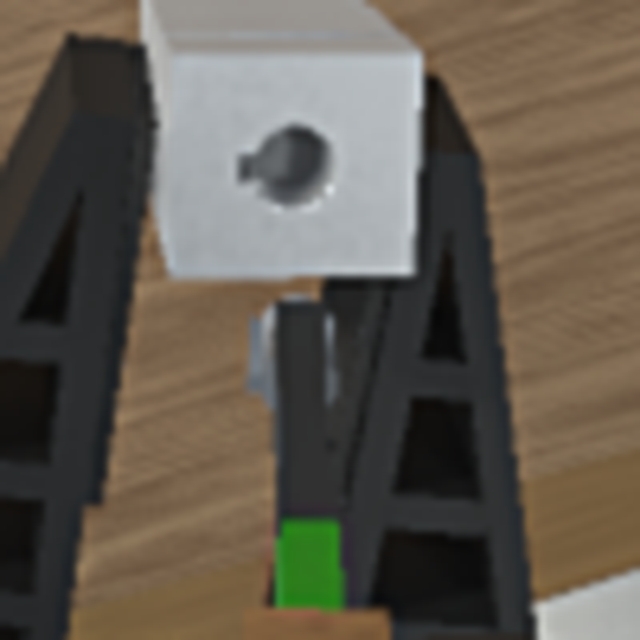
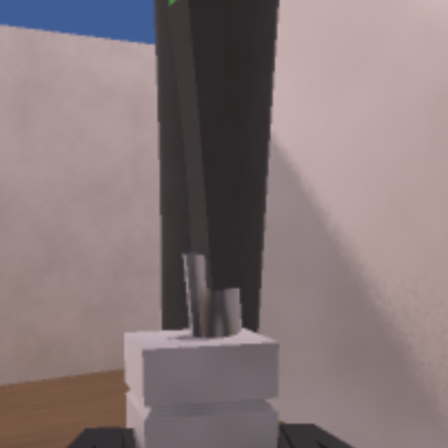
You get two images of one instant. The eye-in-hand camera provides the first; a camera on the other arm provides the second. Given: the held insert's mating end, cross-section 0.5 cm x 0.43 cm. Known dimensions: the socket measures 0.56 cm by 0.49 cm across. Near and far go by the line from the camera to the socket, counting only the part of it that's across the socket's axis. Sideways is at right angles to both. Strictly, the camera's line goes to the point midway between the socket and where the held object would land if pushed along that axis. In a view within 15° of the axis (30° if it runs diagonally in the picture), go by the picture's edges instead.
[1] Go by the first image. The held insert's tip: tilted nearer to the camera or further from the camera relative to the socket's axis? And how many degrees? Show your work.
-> Tip at (296, 327)
30 mm back along its center line: (306, 590)
If it were straight, that would be at (381, 522)
The difference has a component of 31.9 px further from the camera
At about 19.8 px/mm, that's 31.9 / 19.8 = 1.6 mm
Its back end leans asin(1.6 / 30) = 3° that way, so its tip points nearer to the camera
=> Nearer, 3°

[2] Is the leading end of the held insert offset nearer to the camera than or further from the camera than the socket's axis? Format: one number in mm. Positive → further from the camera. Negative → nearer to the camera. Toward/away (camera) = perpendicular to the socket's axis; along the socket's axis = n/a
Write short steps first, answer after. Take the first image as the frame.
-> The first image: tip at (296, 327), socket at (294, 167)
The second image: tip at (220, 332), socket at (196, 337)
Let g be the gap along the axis, d the offset away from the first image's camera, and s the offset to the right in the first image
s ≈ -4.1 mm
In the first image it looks 8.1 mm out along the axis: 0.25 g + 0.97 d + 0.07 s = 8.1
In the second image it looks 0.5 mm out along the axis: 0.99 g - 0.11 d + 0.09 s = 0.5
Solving: g = 1.8 mm, d = 8.2 mm
=> 8.2

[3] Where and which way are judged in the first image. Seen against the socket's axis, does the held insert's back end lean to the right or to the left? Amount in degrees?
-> Left, 9°

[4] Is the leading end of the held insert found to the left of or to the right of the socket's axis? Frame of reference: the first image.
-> Left

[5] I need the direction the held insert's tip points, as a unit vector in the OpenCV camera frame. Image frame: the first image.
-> [0.03, -0.48, 0.88]

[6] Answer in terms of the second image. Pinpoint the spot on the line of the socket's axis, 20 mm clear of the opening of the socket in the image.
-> (194, 150)

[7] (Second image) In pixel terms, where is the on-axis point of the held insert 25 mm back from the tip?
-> (197, 55)

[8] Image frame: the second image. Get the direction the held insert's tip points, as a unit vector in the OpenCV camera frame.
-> [0.10, 0.94, 0.33]

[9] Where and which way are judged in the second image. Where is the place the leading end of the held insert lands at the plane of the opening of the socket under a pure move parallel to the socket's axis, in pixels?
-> (220, 349)

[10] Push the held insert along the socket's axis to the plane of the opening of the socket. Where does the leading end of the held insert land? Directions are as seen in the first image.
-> (292, 319)

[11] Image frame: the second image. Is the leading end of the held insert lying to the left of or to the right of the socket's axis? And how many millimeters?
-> Right, 2.5 mm

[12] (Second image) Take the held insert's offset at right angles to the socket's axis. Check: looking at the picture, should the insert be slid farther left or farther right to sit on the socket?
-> Farther left

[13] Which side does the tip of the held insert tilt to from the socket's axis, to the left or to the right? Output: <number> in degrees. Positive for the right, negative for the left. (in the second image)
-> 4

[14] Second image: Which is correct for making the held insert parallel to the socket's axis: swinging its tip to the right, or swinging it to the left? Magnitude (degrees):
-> Left, 4°
